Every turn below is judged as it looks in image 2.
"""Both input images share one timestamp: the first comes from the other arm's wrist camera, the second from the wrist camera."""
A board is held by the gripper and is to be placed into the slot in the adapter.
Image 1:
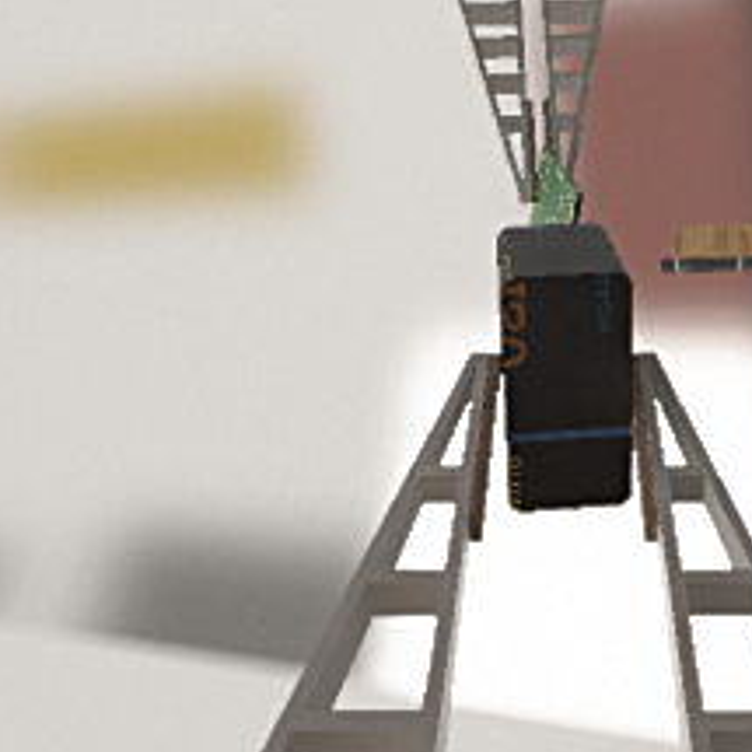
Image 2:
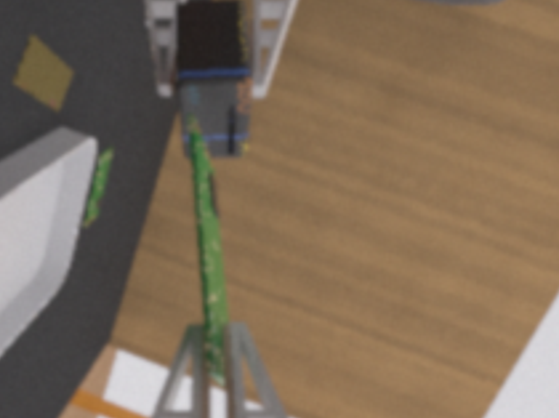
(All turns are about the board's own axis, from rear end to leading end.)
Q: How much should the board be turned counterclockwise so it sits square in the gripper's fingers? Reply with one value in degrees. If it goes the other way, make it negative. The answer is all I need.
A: -11

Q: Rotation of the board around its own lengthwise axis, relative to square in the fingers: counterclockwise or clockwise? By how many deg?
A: 11° counterclockwise
